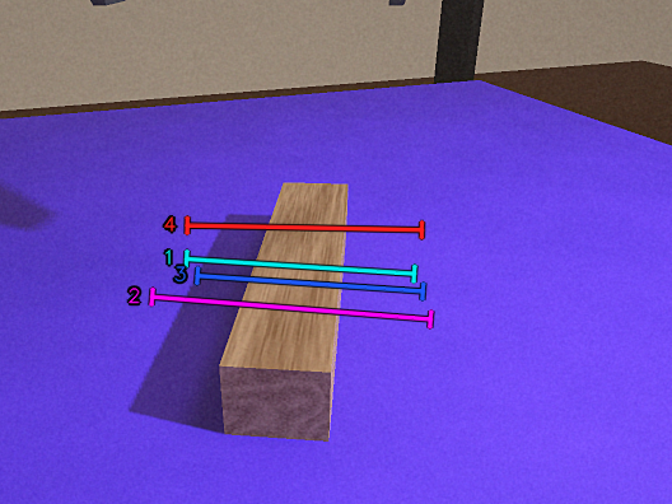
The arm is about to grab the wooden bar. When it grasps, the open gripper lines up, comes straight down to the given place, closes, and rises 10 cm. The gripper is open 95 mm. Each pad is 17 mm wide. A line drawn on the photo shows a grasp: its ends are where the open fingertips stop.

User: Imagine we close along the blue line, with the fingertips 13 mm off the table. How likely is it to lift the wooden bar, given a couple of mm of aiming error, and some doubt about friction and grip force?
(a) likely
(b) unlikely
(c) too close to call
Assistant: a
